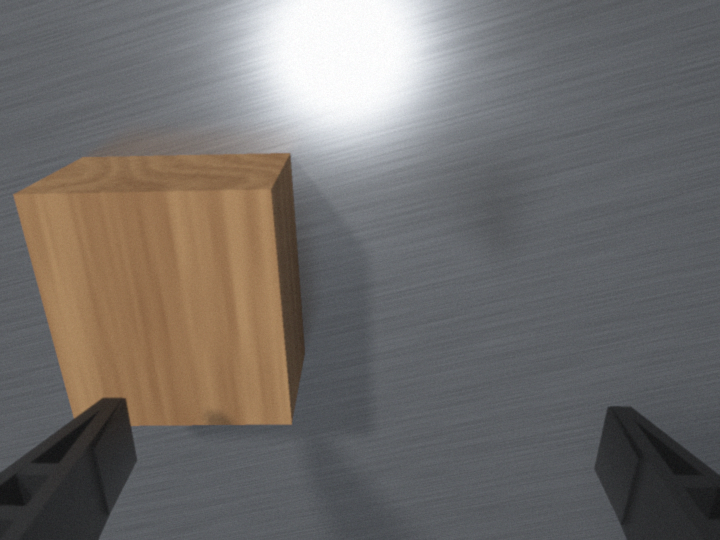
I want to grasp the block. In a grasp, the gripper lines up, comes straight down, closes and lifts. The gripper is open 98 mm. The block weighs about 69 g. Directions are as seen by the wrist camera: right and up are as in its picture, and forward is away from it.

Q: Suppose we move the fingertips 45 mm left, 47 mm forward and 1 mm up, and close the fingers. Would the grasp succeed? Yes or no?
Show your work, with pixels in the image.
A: Open fingertips: [39, 382] and [378, 387]
Their height above the table: 13 mm
Way in: clear.
The fingers overlap it by 21 mm from their tips.
Width at the pads: 55 mm
Once gripped, the pads press on it head-on.
Weight: about 69 g
Center of mass: [184, 287], 30 mm horizontally from the middle of where it's gripped
The pads can hold that.
Answer: Yes

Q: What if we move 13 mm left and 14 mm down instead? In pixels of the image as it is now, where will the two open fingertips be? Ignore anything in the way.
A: [68, 497] and [536, 506]

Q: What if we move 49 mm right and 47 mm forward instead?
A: [362, 384] and [703, 390]

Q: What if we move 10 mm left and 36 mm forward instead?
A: [143, 394] and [507, 400]

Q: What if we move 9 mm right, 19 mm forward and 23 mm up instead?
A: [199, 313] and [606, 320]
